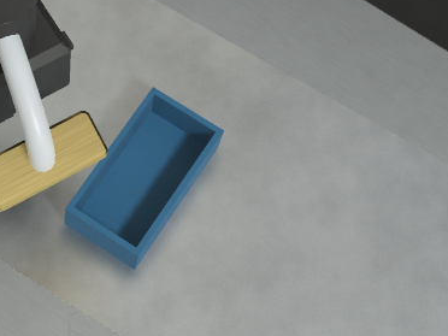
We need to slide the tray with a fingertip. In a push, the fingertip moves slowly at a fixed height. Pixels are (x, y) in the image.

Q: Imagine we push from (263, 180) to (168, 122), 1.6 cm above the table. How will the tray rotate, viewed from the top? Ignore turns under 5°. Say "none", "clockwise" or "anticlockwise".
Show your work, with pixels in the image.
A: In the image, it goes mostly left.
The center of mass is at (143, 179).
The push's line passes above the center of mass.
Pushing left, above the center of mass, turns it counterclockwise.
Answer: anticlockwise
